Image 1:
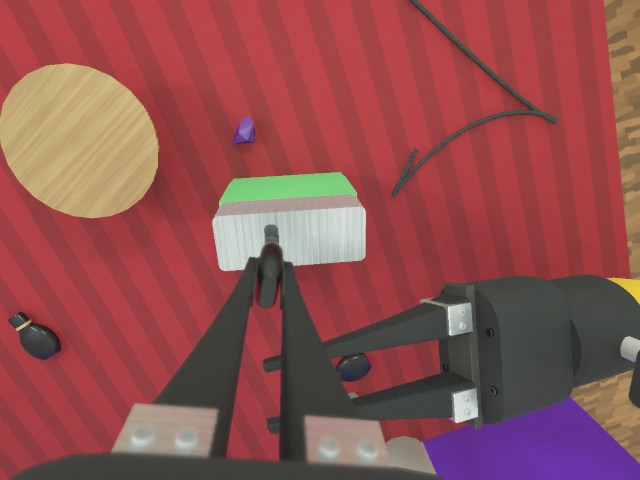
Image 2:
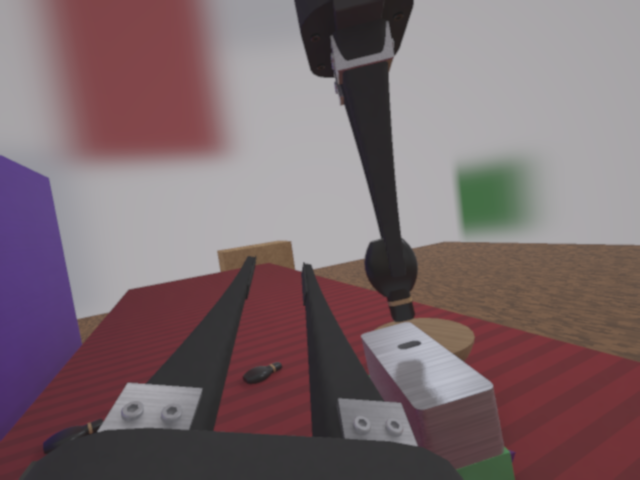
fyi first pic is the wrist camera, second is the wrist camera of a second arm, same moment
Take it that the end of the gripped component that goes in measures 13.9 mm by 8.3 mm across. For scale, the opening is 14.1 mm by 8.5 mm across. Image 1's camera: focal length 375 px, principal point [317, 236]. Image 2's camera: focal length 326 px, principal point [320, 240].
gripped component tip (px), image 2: [404, 319]
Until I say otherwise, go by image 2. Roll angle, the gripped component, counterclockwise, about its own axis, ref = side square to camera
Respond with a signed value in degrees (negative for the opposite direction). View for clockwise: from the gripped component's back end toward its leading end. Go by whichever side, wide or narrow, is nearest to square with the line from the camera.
4.7
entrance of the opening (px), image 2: [409, 344]
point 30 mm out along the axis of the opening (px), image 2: [399, 296]
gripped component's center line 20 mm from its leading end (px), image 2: [396, 286]
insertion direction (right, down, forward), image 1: [-0.08, -0.36, 0.93]
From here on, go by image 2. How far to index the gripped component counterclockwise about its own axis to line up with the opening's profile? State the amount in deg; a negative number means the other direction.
12.9
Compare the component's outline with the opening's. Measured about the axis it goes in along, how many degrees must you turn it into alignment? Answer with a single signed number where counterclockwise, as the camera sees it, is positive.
+12.9 degrees
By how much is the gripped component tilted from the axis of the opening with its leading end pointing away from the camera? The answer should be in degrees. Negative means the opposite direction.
0.8
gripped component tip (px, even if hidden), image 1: [270, 245]
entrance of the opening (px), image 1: [271, 235]
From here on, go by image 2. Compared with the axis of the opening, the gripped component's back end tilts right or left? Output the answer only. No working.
left
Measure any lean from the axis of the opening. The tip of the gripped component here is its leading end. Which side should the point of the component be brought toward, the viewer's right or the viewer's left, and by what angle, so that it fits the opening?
The viewer's left, 2.5°
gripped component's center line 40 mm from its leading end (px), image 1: [268, 281]
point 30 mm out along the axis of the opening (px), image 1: [270, 255]
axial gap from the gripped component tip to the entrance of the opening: 16 mm
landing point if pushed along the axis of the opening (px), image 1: [271, 235]
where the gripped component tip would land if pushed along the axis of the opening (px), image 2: [409, 344]
